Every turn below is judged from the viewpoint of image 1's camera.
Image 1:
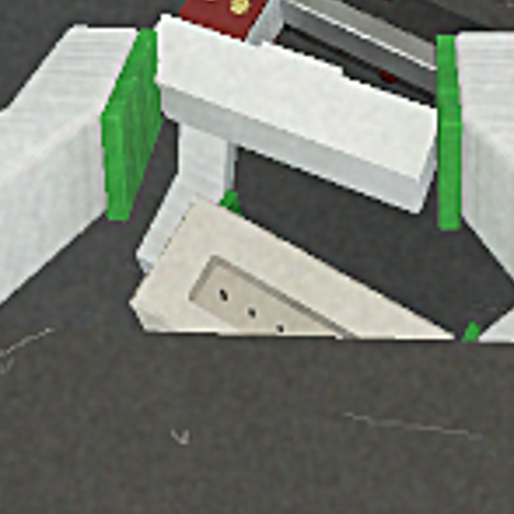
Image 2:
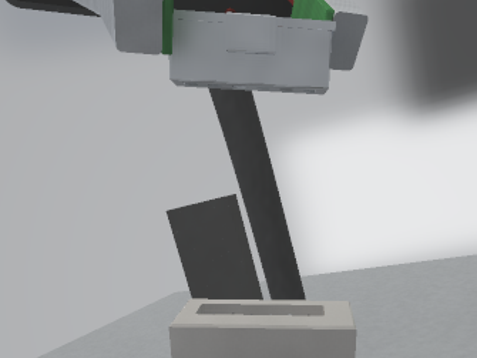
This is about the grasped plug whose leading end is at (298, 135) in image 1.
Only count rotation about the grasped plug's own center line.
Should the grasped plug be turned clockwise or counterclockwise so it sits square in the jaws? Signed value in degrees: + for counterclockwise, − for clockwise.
20
